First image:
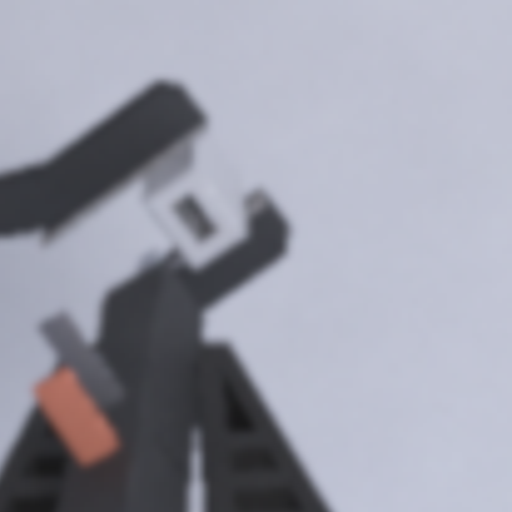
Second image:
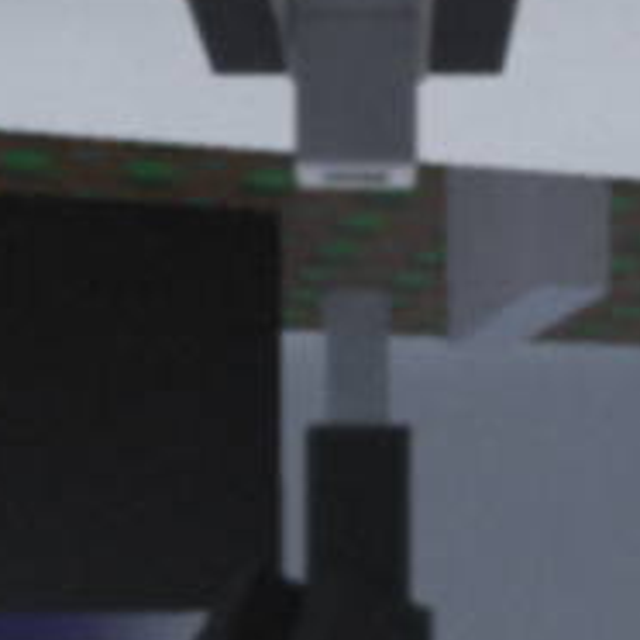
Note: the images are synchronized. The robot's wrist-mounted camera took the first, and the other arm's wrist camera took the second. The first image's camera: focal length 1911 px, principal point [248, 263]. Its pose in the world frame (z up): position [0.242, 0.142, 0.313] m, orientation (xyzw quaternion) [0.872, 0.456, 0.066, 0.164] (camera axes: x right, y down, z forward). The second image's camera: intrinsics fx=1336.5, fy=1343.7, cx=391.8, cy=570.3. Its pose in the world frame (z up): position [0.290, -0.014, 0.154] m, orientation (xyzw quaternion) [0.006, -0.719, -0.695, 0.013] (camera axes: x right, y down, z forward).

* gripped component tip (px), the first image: [160, 270]
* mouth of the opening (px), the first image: [194, 219]
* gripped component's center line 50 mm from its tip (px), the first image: [128, 487]
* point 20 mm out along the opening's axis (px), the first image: [193, 279]
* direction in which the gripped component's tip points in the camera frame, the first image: [0.01, -0.34, 0.94]
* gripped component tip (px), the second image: [356, 294]
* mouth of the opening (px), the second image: [356, 177]
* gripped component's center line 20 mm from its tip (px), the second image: [357, 551]
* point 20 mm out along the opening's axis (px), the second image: [356, 426]
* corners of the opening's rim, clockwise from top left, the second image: [323, 172], [389, 173], [388, 182], [324, 181]
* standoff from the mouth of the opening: 10 mm
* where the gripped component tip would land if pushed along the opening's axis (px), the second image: [356, 163]
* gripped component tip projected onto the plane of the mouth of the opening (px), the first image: [162, 240]
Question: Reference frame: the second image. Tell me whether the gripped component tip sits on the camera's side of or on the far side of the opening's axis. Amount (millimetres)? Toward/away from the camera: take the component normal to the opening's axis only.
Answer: camera's side, 4 mm
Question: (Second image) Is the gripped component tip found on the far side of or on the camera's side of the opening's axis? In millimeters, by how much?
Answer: camera's side, 4 mm
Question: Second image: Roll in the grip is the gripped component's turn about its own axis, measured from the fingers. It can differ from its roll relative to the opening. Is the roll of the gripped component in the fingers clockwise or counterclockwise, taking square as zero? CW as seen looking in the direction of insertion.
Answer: counterclockwise
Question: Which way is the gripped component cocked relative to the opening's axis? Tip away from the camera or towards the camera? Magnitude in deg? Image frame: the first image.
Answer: towards, 1 deg
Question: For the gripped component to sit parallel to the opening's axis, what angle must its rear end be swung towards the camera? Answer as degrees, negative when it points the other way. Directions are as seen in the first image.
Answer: 1
